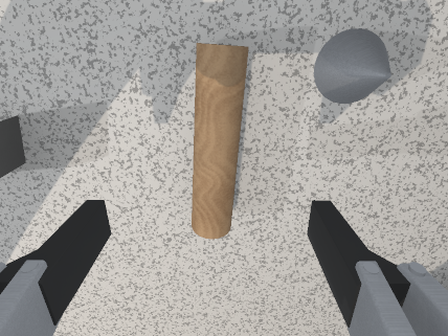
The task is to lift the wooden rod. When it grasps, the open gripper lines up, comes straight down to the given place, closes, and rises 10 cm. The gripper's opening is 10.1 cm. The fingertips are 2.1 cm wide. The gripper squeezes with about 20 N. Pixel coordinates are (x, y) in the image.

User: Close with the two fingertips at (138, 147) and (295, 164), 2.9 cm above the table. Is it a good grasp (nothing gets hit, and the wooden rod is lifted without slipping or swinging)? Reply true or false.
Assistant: false
